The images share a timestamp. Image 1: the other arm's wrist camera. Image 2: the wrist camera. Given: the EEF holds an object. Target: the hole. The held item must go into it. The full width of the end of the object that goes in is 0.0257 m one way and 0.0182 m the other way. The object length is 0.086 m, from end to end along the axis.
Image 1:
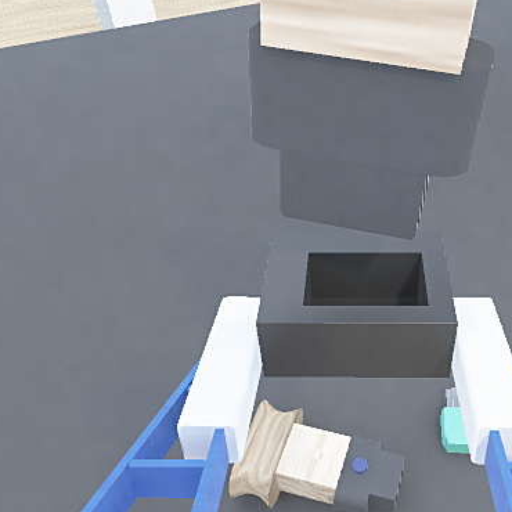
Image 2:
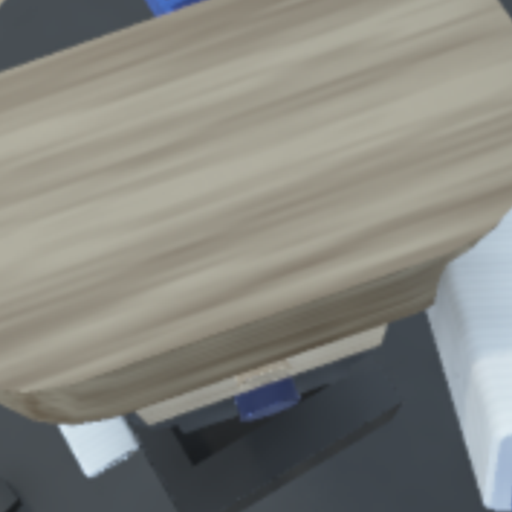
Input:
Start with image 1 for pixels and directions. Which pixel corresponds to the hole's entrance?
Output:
(365, 277)

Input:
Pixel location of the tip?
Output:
(356, 205)

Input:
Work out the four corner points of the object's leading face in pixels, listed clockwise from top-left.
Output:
(309, 175), (422, 195), (411, 240), (284, 216)

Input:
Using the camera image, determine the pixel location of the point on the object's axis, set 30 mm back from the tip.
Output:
(371, 48)

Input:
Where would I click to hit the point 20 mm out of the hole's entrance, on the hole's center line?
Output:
(366, 198)

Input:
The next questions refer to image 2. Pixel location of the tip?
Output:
(245, 349)

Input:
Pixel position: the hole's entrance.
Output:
(232, 378)

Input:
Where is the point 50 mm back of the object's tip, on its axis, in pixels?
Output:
(227, 268)

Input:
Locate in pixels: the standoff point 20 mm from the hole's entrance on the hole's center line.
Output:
(232, 347)

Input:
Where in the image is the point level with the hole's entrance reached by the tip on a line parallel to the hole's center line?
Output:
(244, 376)

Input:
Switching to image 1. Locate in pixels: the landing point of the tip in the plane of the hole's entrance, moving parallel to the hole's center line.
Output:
(356, 275)

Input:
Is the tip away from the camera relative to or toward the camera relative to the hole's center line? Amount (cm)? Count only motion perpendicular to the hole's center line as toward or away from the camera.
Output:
away, 0.1 cm

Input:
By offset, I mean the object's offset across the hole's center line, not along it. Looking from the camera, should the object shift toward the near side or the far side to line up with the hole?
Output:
Near side

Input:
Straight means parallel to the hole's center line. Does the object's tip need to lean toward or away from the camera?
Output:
It needs to lean away from the camera.

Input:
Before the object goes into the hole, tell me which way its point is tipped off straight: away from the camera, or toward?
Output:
Toward

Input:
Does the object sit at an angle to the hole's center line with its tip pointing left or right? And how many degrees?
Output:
left, 4.6 deg

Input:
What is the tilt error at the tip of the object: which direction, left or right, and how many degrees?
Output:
Left, 4.6°

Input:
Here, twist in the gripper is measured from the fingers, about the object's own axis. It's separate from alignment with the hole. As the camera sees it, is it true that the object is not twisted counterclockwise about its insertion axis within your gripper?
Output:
No

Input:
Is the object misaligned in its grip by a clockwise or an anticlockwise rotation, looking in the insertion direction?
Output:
Anticlockwise

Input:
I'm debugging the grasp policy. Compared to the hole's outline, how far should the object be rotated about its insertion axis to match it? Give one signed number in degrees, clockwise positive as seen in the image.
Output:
-12.3°

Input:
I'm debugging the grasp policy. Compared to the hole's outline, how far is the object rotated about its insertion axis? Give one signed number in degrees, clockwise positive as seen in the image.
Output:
12.3°

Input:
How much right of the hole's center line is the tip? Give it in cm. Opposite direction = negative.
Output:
-0.2
